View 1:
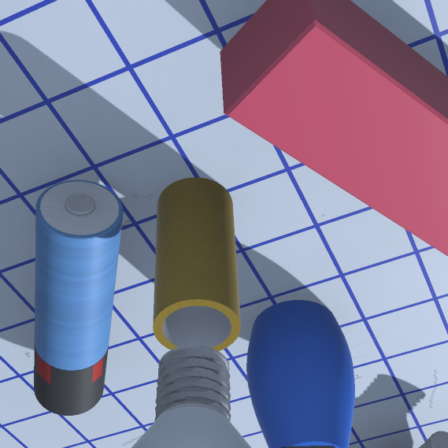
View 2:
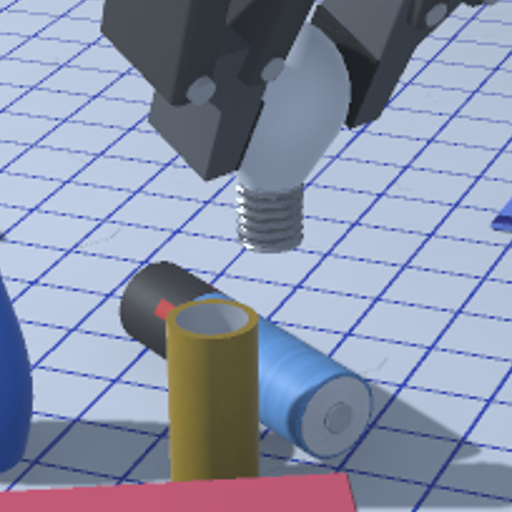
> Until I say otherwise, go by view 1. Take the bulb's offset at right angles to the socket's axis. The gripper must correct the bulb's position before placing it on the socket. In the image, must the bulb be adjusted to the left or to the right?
To the right

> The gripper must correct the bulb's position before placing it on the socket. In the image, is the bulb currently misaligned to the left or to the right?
To the left

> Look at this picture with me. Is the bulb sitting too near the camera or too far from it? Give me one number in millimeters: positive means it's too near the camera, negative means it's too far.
+15.1 mm

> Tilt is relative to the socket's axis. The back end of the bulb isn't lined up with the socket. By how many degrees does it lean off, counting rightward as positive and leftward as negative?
-1.5°

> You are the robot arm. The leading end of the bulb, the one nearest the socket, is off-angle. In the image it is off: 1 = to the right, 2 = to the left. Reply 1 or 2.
1

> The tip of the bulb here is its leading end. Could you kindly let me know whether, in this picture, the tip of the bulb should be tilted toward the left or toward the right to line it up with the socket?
The tip should be tilted toward the left.
